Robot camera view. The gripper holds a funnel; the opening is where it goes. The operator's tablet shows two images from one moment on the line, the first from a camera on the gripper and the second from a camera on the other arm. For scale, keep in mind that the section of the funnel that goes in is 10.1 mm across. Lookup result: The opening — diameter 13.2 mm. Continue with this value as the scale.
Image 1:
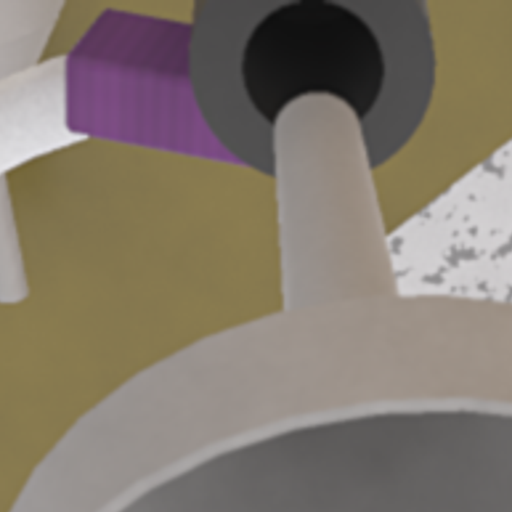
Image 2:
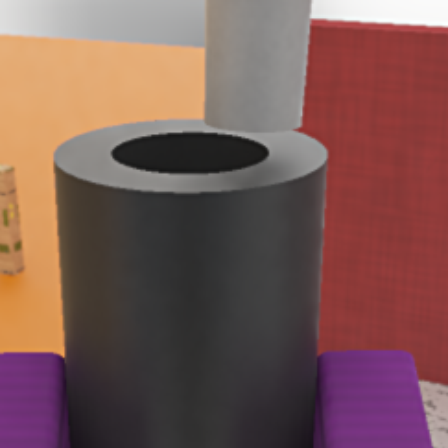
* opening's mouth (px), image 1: [313, 70]
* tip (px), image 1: [317, 134]
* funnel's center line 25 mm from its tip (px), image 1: [338, 277]
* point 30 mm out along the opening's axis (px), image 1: [320, 227]
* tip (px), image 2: [252, 123]
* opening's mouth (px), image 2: [190, 152]
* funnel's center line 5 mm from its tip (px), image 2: [255, 60]
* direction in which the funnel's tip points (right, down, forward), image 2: [-0.02, 0.90, 0.44]
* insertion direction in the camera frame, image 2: [0.01, 0.87, 0.49]
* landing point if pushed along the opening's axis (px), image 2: [252, 149]
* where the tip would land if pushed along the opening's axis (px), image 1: [316, 123]
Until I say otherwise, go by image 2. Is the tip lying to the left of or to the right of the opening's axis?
right
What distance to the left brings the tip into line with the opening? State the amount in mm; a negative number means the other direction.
5.2
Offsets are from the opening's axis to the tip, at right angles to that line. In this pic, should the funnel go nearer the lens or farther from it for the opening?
Nearer
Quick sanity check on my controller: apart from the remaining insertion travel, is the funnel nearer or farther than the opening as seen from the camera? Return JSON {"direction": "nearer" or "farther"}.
{"direction": "farther"}
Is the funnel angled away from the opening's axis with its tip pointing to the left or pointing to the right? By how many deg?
left, 2°
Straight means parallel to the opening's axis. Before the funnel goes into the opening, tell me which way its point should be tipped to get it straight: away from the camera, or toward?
Away
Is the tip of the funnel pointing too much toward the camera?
Yes
